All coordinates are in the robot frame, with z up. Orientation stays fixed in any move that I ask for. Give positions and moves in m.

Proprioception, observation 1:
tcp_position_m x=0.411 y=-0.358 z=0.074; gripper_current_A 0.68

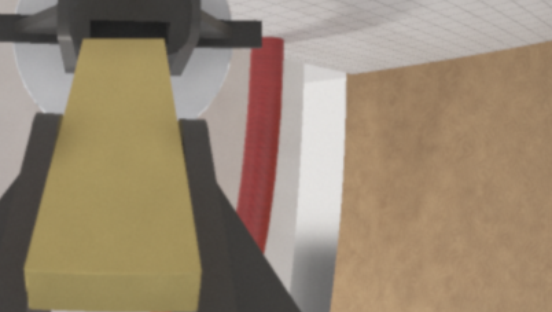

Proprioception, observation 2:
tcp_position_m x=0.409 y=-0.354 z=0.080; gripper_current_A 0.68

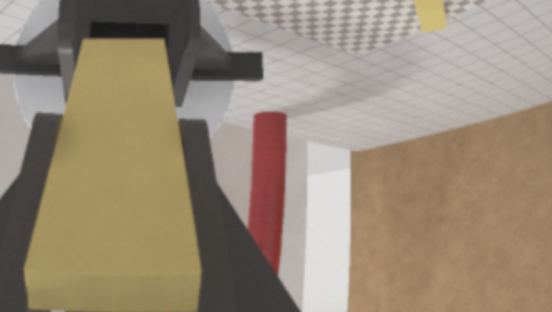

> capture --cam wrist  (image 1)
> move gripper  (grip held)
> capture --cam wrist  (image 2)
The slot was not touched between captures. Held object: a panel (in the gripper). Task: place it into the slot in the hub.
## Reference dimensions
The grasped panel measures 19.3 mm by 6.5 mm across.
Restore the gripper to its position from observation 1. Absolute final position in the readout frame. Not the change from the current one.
x=0.411 y=-0.358 z=0.074
